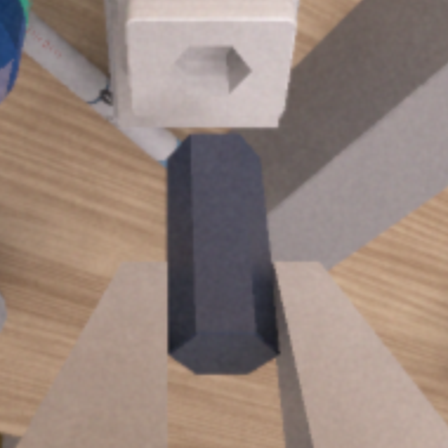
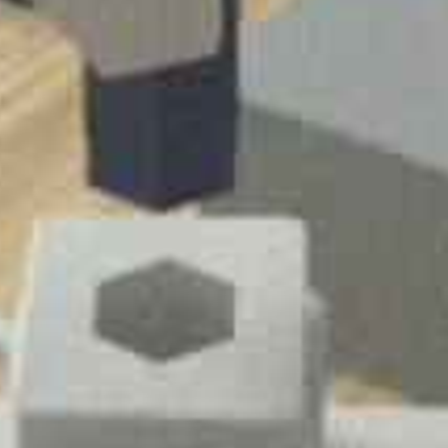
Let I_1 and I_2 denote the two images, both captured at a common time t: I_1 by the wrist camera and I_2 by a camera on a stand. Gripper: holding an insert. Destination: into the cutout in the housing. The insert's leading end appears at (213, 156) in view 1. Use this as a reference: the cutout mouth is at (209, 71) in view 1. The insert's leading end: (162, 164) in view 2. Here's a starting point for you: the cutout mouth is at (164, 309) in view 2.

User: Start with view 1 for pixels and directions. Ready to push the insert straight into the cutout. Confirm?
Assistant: Yes. It's lined up and straight, so slide it straight in.
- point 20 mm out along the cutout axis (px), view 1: (214, 178)
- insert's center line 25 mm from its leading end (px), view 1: (222, 329)
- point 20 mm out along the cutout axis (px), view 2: (162, 128)
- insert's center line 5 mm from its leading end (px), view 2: (162, 116)
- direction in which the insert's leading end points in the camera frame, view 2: [0.03, 0.68, 0.73]
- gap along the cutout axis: 16.3 mm
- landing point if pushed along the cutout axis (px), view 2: (163, 310)
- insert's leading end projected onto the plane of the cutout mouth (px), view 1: (208, 71)
